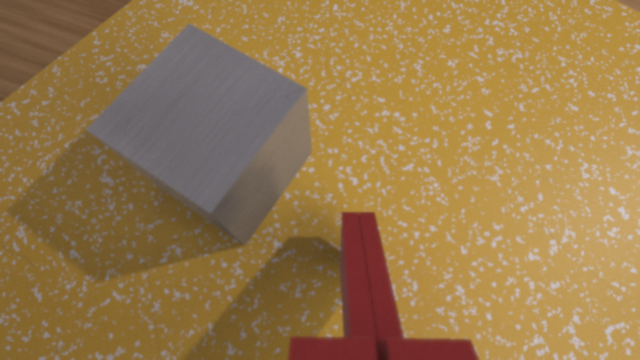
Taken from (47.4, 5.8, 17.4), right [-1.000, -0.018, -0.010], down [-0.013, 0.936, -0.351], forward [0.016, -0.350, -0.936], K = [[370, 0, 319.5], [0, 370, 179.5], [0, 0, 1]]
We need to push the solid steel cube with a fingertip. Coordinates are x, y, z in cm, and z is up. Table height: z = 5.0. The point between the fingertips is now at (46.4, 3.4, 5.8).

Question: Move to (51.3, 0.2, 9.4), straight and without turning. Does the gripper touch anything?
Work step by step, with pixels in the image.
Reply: Path of the gripper's tip: (356, 238) to (175, 82)
Height above the table: 0.8 cm to 4.4 cm
After 2.7 cm, a finger hits the solid steel cube at (275, 153).
Answer: Yes
